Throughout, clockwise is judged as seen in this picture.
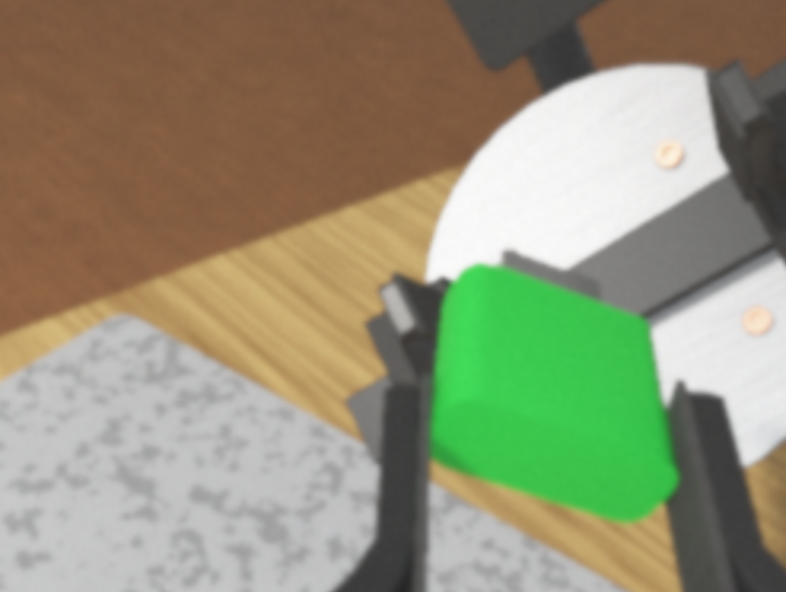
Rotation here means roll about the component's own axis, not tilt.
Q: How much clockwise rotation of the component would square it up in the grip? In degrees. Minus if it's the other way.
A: -19.0
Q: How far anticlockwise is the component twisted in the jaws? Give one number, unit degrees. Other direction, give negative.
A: -19.0
